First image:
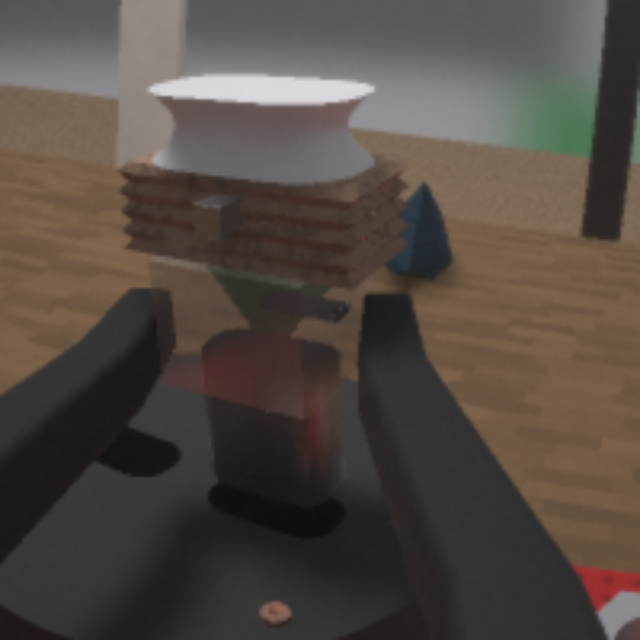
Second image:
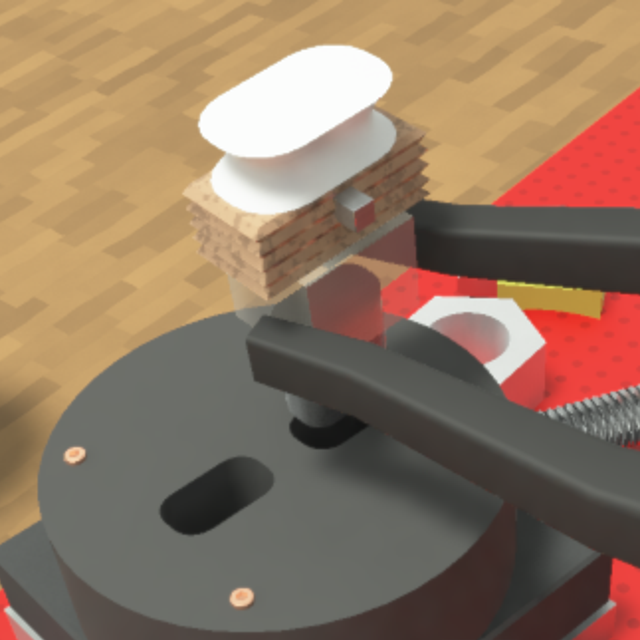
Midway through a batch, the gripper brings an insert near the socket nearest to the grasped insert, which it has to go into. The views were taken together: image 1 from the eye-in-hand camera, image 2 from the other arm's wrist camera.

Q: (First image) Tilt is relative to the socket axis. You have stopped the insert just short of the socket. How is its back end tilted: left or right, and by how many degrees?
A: Left, 4.2°

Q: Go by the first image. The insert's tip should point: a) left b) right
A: a

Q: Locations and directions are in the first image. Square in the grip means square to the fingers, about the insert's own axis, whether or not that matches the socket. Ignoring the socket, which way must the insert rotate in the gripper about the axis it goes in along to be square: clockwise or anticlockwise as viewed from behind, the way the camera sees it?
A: anticlockwise
